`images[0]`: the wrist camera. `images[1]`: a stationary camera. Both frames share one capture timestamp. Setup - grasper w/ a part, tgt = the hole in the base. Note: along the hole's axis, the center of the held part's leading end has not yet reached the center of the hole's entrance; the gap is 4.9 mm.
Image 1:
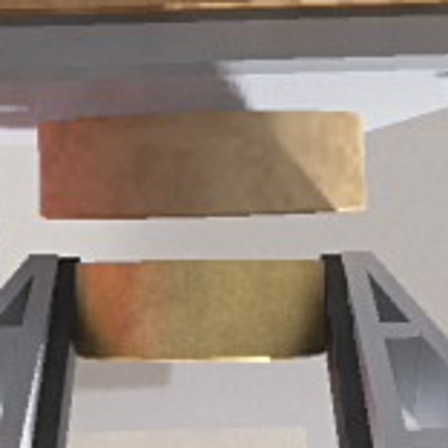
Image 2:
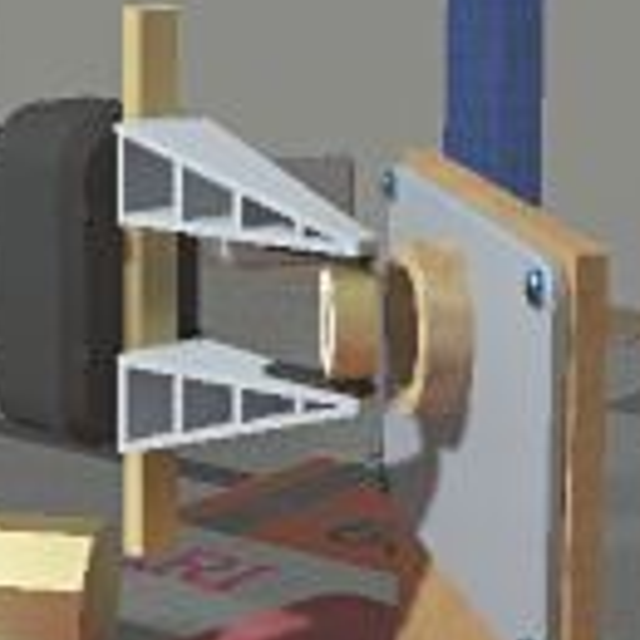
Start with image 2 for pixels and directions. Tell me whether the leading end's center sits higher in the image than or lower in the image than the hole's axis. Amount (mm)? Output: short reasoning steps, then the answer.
Leading end at (370,319), hole at (403,327)
Gap along the axis ≈ 4.9 mm
Pushed straight in, it lands at (392,318)
Its miss has a component of 9.0 px toward the top of the picture
Scale that way ≈ 4.77 px/mm
Offset = 9.0 / 4.77 = 1.9 mm
Answer: 1.9 mm higher
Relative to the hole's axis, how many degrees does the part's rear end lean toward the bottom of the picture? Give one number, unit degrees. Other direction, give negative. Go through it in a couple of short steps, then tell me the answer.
Leading end at (370,319)
10 mm back along its center line: (323,320)
If it were straight, that would be at (324,320)
The difference has a component of 0.0 px toward the bottom of the picture
At about 4.74 px/mm, that's 0.0 / 4.74 = 0.0 mm
Its rear end leans asin(0.0 / 10) = 0° that way
Answer: 0
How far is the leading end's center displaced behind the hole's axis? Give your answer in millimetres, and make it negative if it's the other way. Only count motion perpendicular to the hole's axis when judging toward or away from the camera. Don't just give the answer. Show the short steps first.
Leading end at (370,319), hole at (403,327)
Gap along the axis ≈ 4.9 mm
Pushed straight in, it lands at (392,318)
Its miss has a component of 11.2 px away from the viewer
Scale that way ≈ 1.07 px/mm
Offset = 11.2 / 1.07 = 10.5 mm
Answer: 10.5
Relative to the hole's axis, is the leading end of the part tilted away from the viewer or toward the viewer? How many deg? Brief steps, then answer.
If it were straight, the part would be seen about 78° from end-on
It's seen about 82° from end-on
Its rear end leans 82 - 78 = 4° away from the viewer, so its leading end points toward the viewer
Answer: 4° toward
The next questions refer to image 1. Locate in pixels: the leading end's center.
(200,262)
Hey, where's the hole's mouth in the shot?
(202,213)
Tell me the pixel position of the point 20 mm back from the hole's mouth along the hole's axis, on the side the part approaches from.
(208,391)
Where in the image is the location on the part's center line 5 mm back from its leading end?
(200,310)
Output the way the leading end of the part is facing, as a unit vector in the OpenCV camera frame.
[-0.01, -0.99, 0.15]
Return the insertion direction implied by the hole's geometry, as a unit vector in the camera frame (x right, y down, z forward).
[-0.03, -1.00, 0.07]
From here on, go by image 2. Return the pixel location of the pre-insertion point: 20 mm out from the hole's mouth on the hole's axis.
(310,330)
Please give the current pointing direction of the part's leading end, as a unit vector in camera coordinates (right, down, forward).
[0.99, 0.00, 0.13]
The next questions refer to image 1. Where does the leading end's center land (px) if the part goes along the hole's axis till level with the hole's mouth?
(199,215)
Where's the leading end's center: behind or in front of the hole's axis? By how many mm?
Can't tell exactly from this view: somewhere between 18.0 mm in front and 4.0 mm in front. A closer look or another angle would help.
